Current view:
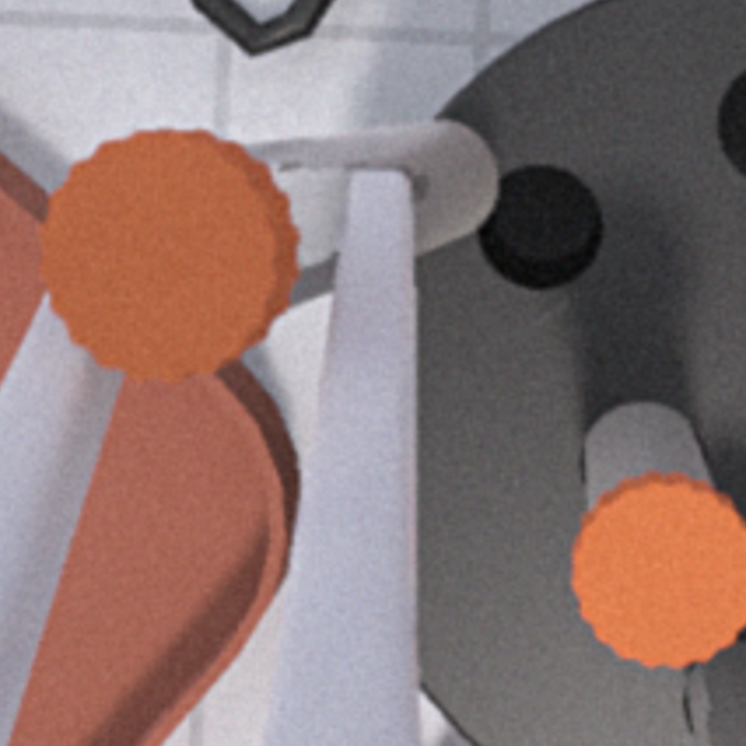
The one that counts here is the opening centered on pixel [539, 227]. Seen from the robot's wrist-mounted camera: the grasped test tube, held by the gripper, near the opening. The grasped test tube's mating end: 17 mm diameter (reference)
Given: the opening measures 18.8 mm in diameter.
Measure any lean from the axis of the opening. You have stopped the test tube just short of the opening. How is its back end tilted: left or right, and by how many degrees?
Left, 9°

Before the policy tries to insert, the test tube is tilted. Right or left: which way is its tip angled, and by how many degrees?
Right, 9 degrees

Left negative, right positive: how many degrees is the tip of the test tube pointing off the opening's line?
9°

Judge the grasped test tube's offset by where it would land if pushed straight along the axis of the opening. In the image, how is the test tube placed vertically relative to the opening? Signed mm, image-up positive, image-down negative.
+7.4 mm

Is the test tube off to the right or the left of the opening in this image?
The left
